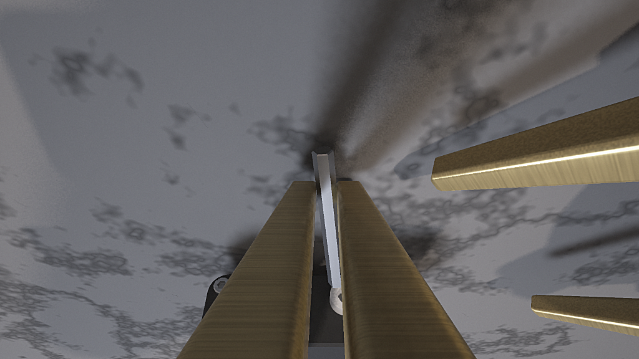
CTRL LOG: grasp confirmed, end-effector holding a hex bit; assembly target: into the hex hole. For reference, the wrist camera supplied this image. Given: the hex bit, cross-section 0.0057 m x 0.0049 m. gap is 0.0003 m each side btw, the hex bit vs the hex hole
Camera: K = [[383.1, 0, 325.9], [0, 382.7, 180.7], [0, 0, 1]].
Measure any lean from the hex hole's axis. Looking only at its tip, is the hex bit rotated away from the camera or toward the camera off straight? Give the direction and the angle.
Toward the camera, 16°
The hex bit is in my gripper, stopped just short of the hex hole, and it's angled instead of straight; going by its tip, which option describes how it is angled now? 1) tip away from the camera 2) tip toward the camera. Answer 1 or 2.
2
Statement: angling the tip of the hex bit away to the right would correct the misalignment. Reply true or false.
false
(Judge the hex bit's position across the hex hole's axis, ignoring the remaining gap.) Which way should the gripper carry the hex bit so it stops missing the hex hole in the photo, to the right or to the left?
It should carry it to the right.
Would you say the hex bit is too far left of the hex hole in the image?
Yes
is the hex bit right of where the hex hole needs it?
no
